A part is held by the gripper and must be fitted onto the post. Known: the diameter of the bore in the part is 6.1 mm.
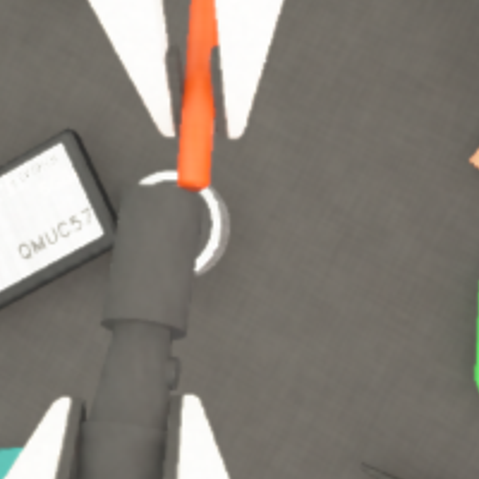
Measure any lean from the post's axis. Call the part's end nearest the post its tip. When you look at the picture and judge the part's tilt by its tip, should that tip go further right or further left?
The tip should go further left.
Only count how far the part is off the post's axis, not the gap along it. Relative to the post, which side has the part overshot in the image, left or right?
Left
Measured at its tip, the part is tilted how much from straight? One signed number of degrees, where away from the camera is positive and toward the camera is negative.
+6.7°
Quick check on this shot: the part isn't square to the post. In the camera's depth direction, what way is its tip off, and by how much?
Away from the camera, 6.7°
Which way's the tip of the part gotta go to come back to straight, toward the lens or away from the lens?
Toward
